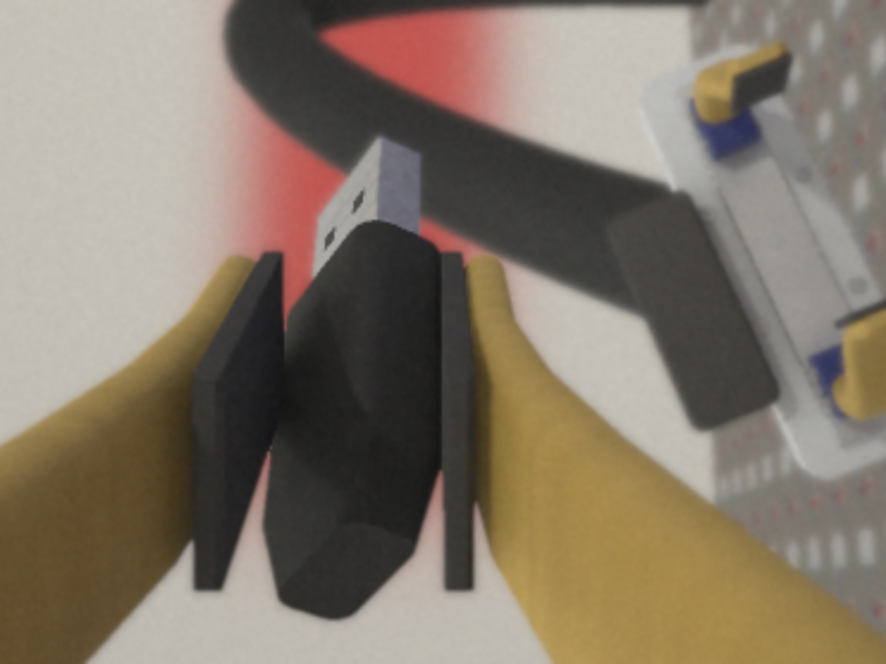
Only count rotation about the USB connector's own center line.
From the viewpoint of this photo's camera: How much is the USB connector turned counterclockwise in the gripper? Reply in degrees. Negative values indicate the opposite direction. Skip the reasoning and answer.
-30.8
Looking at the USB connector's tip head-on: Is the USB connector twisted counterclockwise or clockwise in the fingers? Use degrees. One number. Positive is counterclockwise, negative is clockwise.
30.8
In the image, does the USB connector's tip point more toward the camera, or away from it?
Away
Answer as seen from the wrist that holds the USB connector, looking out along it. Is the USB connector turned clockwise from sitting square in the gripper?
Yes
